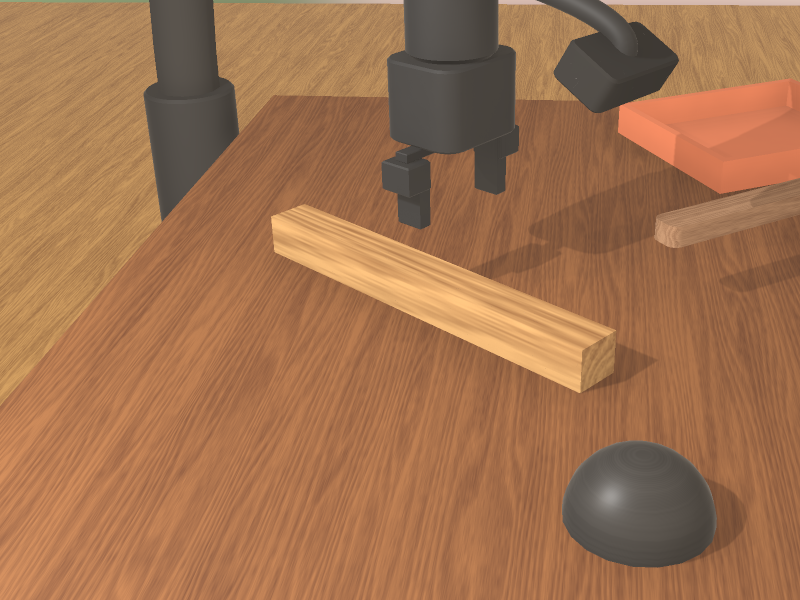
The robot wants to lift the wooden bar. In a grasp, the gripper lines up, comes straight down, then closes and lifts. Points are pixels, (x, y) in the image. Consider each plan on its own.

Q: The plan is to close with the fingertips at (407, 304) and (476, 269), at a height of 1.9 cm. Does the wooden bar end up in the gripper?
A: Yes.

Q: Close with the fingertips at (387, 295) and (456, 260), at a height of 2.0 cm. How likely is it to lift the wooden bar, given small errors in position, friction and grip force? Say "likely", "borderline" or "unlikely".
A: likely

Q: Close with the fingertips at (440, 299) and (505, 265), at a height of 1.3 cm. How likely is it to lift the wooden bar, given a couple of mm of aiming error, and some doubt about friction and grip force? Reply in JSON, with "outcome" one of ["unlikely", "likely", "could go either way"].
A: {"outcome": "unlikely"}
